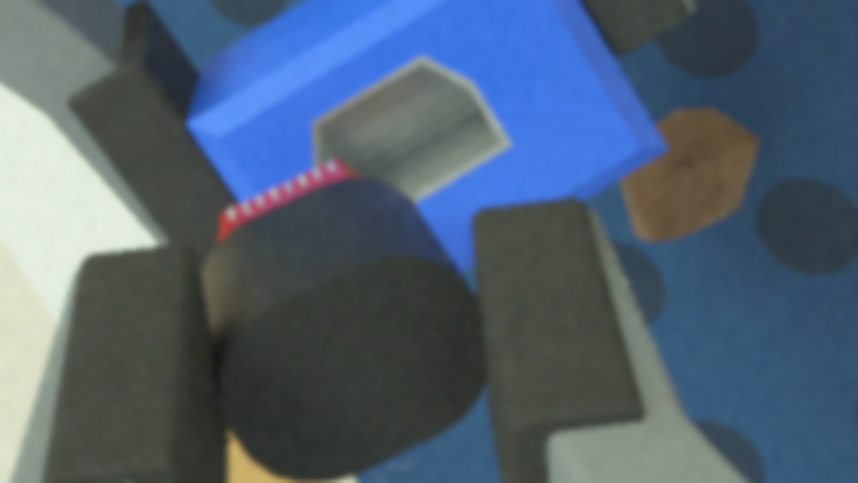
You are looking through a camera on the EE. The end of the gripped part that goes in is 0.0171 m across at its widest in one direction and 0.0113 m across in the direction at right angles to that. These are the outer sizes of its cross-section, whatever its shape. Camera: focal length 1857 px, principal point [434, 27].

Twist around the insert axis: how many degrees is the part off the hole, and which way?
8.2°, clockwise
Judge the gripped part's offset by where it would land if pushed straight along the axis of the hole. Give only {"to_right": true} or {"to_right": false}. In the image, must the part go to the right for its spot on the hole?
{"to_right": true}
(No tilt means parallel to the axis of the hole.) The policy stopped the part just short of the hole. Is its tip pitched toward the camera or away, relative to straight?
Its tip is pitched away from the camera.
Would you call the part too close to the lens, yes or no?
No
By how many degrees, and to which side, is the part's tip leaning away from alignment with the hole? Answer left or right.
7.2 degrees, left
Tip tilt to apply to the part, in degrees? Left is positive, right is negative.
-7.2°
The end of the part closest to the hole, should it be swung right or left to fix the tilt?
It should be swung right.
